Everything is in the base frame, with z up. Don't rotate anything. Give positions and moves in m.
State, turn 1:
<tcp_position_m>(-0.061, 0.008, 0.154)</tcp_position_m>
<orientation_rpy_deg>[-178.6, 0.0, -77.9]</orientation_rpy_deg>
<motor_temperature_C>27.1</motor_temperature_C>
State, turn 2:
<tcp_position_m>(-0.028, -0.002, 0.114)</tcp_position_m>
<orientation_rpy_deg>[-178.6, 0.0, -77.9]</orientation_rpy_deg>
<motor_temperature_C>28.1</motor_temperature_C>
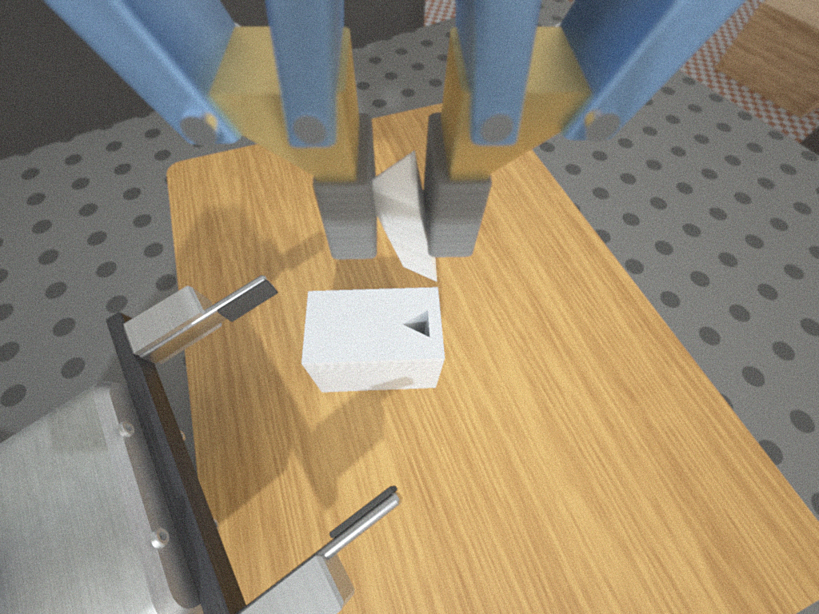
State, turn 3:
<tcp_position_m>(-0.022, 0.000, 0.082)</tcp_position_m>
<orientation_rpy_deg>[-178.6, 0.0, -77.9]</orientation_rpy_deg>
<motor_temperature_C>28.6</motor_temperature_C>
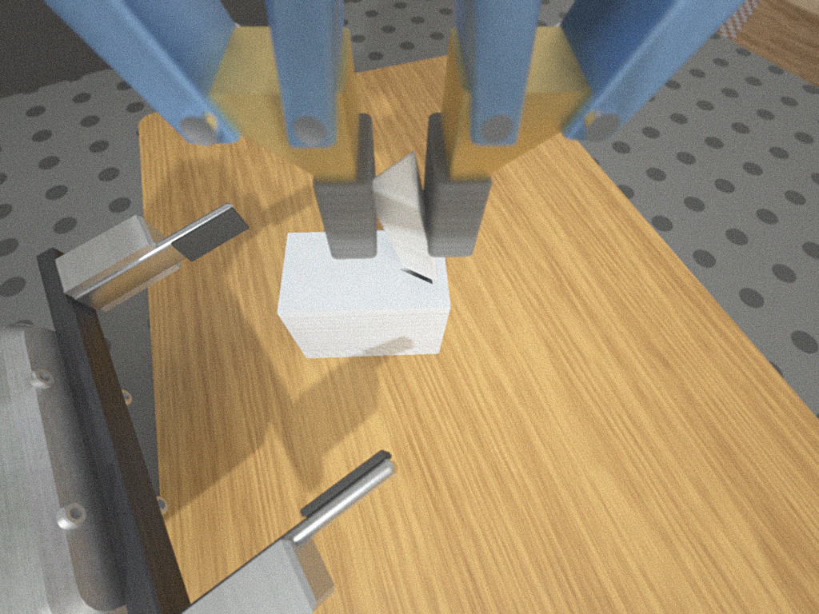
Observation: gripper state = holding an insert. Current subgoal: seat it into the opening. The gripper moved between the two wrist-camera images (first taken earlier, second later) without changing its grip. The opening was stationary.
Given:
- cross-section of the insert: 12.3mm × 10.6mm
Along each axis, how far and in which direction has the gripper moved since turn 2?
(0.006, 0.002, -0.032)

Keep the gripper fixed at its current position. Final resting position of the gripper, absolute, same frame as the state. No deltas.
(-0.022, 0.000, 0.082)
